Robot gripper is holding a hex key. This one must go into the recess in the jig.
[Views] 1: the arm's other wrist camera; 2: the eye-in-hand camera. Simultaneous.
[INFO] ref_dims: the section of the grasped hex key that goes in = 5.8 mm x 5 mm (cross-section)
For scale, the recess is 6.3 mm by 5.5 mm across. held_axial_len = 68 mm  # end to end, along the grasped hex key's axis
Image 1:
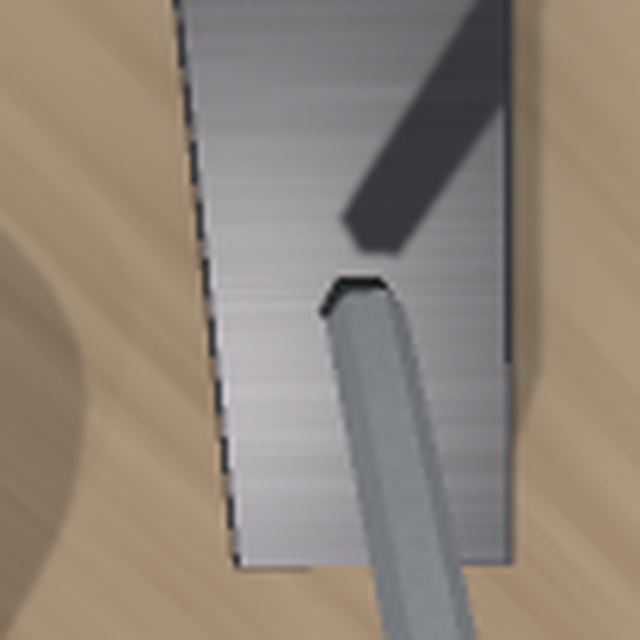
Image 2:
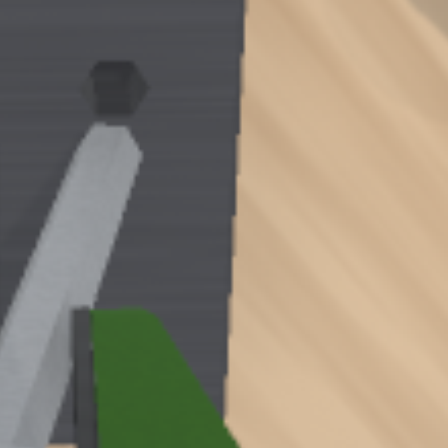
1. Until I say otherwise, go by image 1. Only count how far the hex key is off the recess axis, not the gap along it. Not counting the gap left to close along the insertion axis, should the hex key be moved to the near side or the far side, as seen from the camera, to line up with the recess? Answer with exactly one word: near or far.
far
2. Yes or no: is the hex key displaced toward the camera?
Yes
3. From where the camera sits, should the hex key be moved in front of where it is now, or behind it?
behind
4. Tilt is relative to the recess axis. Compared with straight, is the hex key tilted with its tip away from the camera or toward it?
It's tilted with its tip toward the camera.
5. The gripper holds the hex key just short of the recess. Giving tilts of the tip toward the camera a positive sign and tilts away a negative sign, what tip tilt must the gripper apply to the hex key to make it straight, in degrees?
-10°
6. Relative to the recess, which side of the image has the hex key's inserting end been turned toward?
Left
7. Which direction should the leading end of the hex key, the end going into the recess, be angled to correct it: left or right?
right
